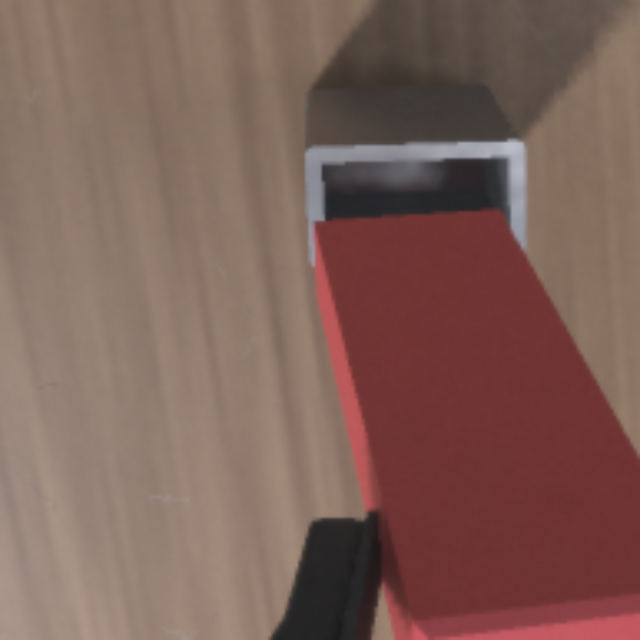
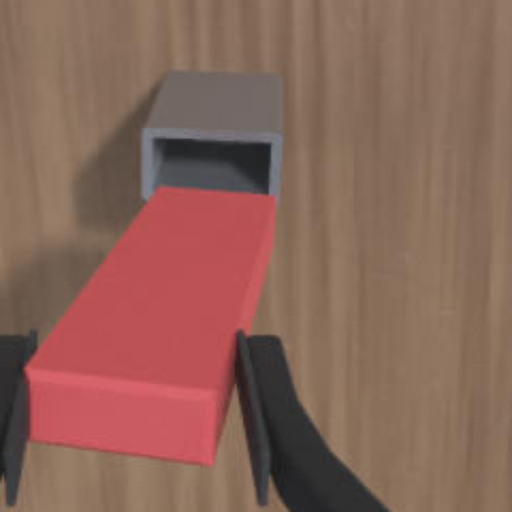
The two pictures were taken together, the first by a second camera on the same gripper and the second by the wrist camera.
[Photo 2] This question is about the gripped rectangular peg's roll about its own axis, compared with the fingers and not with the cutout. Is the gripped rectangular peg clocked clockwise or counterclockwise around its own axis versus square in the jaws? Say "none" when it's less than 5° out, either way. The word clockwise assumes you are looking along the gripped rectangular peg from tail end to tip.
none

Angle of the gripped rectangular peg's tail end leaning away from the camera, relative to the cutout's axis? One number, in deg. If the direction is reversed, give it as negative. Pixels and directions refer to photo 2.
-6.0

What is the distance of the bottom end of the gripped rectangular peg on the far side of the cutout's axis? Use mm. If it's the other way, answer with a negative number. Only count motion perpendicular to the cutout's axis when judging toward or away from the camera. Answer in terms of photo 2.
+0.1
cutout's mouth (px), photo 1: [417, 204]
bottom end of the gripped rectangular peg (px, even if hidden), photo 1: [407, 249]
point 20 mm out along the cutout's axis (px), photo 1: [426, 238]
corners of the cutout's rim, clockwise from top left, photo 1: [321, 163], [509, 156], [510, 244], [325, 252]
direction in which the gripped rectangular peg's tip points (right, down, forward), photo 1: [-0.22, -0.41, 0.89]
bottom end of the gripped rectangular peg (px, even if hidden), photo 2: [216, 213]
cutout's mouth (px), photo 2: [210, 167]
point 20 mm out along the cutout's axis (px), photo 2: [204, 198]
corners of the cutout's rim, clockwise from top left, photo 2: [152, 137], [271, 142], [268, 197], [152, 191]
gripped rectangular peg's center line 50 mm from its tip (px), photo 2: [176, 296]
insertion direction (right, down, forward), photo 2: [0.14, -0.39, 0.91]
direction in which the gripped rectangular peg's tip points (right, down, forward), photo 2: [0.22, -0.27, 0.94]
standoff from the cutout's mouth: 26.7 mm
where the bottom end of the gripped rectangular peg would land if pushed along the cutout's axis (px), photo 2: [223, 169]
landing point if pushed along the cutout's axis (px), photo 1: [397, 202]
